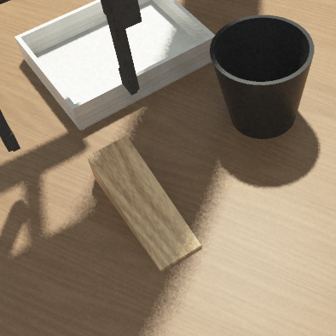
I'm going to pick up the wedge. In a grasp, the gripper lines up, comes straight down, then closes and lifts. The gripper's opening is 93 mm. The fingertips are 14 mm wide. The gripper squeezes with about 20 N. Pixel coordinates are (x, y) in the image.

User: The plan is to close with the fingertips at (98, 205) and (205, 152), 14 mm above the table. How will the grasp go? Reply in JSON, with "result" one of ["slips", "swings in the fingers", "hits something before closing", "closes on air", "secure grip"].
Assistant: {"result": "secure grip"}
